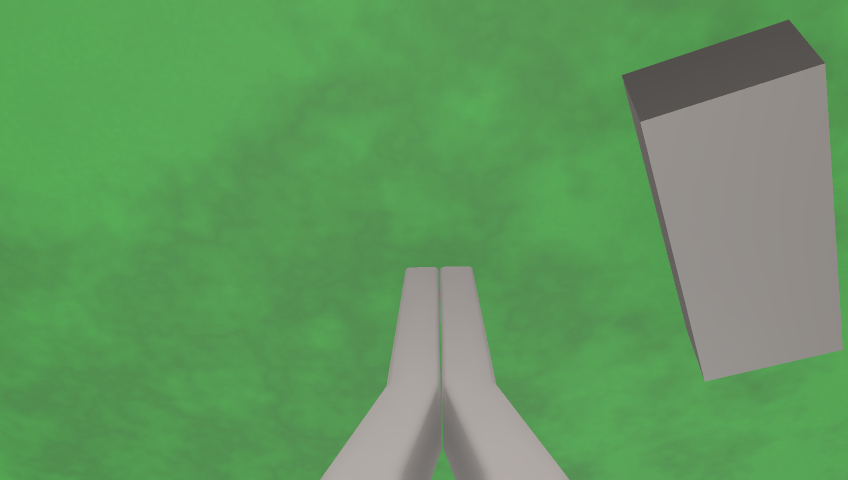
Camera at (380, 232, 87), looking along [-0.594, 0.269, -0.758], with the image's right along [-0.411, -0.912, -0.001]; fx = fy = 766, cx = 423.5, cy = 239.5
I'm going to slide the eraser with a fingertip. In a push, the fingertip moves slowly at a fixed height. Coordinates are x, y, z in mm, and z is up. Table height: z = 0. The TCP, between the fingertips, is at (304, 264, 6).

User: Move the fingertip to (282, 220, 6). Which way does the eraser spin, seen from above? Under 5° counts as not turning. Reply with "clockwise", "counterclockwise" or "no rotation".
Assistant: counterclockwise

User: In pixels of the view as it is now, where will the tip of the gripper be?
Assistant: (765, 312)

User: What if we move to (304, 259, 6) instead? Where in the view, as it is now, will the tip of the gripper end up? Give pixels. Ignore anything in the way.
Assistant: (468, 294)

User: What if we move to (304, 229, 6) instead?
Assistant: (674, 229)
